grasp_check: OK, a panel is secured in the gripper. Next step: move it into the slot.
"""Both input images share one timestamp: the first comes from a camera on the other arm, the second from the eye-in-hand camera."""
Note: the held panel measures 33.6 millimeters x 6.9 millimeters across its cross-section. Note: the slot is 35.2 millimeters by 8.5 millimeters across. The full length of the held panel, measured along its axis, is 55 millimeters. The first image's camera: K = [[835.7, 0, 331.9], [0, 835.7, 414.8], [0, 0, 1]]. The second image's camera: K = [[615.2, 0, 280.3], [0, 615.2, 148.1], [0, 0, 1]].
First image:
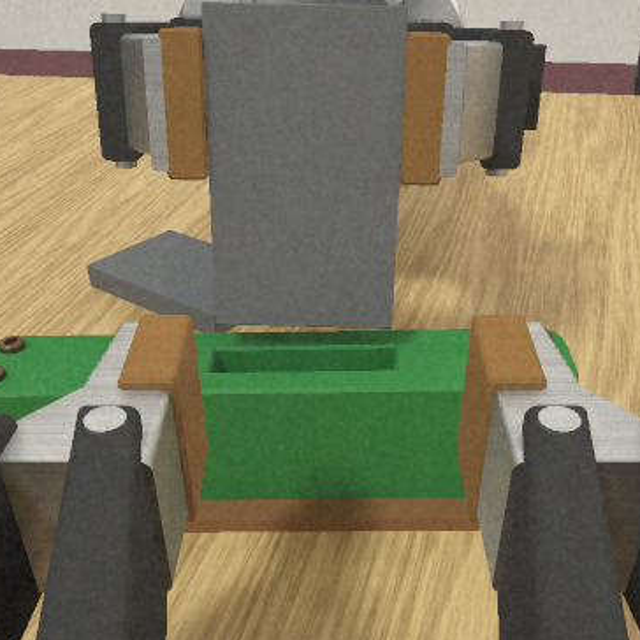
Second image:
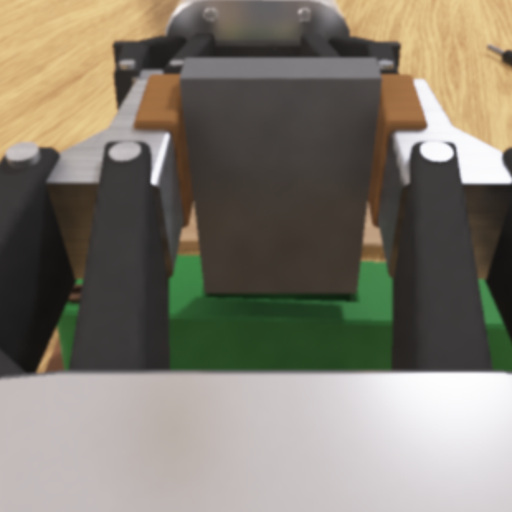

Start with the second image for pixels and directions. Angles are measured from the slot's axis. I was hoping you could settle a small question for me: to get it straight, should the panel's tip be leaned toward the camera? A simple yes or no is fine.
Yes
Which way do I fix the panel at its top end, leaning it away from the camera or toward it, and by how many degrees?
Away from the camera, 10°
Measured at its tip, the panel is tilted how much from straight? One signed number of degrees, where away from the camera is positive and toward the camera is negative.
+10°
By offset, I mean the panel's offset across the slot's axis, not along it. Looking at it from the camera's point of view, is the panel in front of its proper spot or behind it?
front
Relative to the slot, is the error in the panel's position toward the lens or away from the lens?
Toward the lens
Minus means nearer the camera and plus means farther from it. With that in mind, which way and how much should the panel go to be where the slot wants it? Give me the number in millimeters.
+5 mm
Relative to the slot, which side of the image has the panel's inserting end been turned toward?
Right
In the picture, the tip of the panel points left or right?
right
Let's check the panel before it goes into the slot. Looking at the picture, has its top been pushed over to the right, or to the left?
Left
